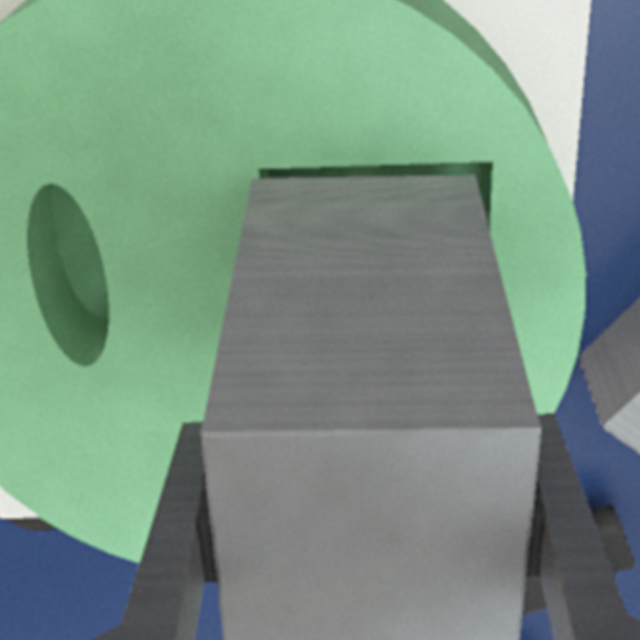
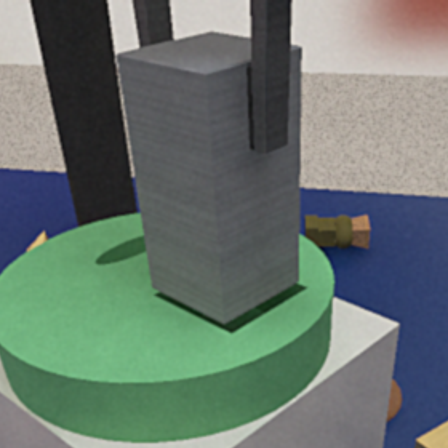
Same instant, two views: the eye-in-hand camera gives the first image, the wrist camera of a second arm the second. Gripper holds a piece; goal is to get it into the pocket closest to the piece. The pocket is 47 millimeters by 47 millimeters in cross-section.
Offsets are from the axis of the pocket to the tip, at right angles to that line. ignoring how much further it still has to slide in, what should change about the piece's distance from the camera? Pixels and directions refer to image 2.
make it closer
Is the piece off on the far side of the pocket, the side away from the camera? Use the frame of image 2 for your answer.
Yes
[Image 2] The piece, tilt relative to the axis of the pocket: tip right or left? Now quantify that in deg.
0°
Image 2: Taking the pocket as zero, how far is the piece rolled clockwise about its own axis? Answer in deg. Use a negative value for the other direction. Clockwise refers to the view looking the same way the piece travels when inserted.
1
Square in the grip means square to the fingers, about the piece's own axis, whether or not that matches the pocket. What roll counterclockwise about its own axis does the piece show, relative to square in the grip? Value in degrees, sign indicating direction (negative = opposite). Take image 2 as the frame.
-1
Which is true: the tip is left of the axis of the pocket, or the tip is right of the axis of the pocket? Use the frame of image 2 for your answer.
left
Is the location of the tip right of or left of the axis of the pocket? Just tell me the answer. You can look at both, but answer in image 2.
left
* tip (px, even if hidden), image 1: [363, 276]
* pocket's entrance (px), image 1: [377, 271]
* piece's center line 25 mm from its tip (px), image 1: [365, 335]
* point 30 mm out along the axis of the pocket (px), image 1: [380, 342]
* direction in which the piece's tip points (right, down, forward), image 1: [0.01, -0.55, 0.83]
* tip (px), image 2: [225, 285]
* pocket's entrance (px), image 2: [230, 291]
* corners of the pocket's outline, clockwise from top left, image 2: [153, 295], [230, 255], [308, 287], [231, 334]
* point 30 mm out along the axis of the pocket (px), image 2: [226, 223]
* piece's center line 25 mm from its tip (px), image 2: [221, 229]
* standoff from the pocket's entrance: 1.8 mm
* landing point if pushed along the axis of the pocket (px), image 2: [225, 289]
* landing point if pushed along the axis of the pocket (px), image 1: [363, 272]
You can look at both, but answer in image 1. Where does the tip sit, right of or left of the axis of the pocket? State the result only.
left
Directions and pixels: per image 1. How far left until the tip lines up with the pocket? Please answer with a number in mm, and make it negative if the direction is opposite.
-2.9
